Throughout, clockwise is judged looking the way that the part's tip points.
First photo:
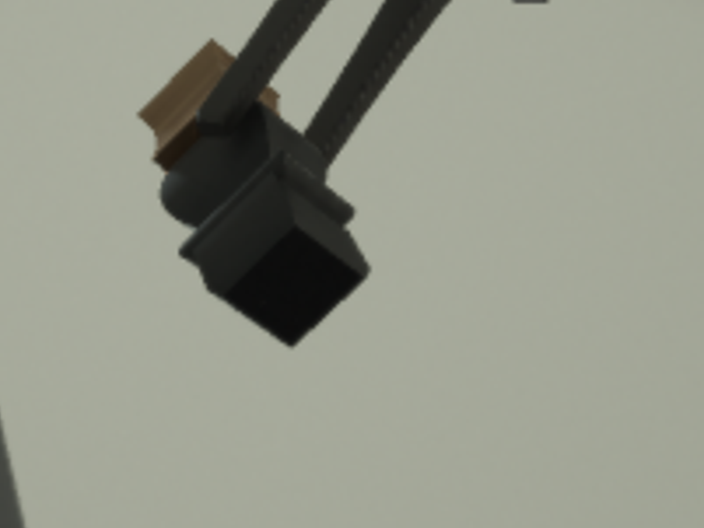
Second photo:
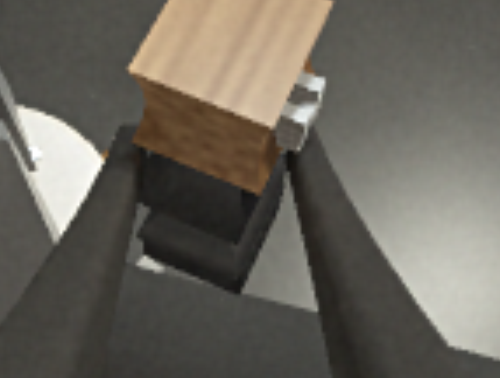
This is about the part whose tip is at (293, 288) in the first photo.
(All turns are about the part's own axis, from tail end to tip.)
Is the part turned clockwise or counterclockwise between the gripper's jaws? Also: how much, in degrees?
clockwise, 23.7°
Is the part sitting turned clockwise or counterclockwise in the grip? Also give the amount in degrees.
clockwise, 23.7°
